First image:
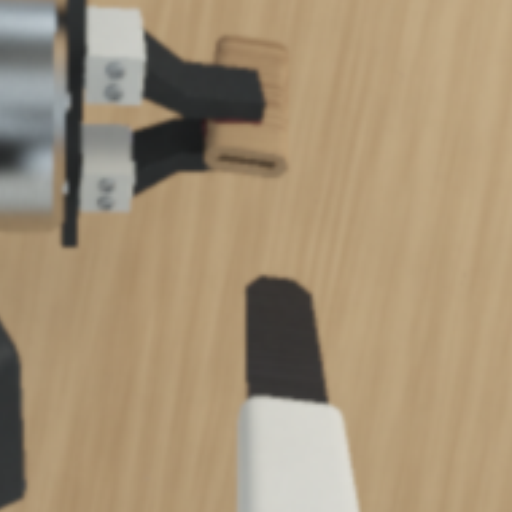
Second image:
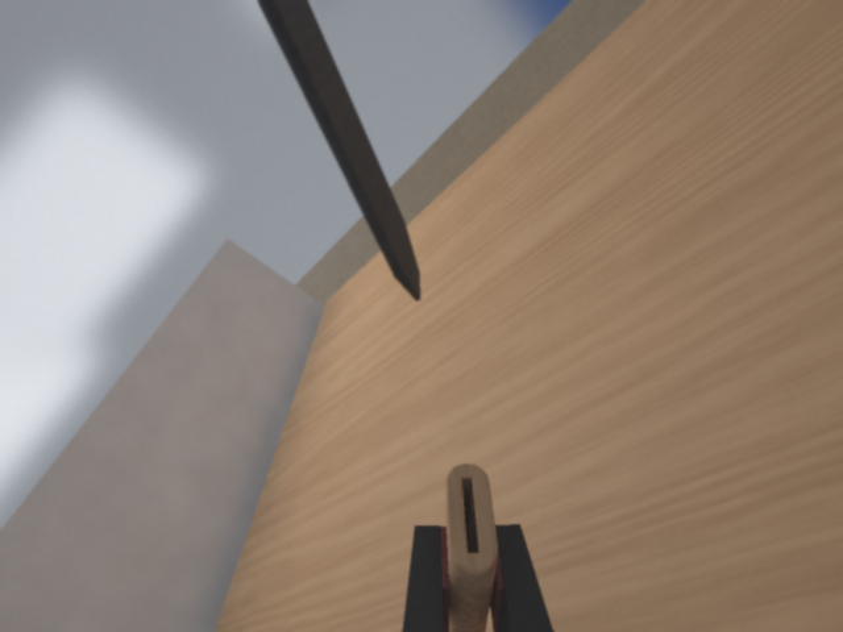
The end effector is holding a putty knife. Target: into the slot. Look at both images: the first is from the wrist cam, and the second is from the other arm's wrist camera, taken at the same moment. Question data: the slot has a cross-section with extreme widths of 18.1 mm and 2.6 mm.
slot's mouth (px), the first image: [246, 162]
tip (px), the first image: [277, 278]
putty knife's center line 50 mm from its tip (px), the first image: [286, 387]
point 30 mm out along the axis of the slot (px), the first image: [243, 227]
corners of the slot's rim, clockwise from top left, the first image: [218, 155], [275, 163], [273, 169], [217, 161]
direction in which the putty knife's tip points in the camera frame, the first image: [0.05, -0.46, 0.89]
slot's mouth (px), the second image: [470, 512]
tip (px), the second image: [418, 286]
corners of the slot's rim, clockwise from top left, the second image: [461, 477], [472, 477], [479, 552], [467, 552]
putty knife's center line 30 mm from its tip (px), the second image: [335, 108]
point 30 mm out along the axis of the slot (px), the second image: [475, 430]
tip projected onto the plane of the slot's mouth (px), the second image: [426, 481]
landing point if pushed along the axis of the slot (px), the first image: [278, 140]
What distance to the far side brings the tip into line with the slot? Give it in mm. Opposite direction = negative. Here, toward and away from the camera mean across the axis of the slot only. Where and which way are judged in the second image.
-7.7
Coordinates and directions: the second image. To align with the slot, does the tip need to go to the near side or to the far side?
near side
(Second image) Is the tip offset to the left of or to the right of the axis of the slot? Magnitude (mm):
left, 10.7 mm
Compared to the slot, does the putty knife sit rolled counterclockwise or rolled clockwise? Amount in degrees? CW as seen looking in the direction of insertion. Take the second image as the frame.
counterclockwise, 1.4 degrees
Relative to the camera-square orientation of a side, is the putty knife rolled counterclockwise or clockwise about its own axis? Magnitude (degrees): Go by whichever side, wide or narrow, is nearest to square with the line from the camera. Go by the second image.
clockwise, 12.5 degrees
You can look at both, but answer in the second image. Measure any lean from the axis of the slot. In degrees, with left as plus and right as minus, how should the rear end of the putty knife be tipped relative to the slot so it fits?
-19.0°
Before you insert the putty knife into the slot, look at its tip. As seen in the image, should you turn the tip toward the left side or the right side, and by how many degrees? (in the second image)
The left side, 19.0 degrees
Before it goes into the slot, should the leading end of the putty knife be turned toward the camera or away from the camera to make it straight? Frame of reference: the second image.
toward
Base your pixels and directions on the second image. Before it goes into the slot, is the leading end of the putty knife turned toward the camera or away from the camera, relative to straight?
away
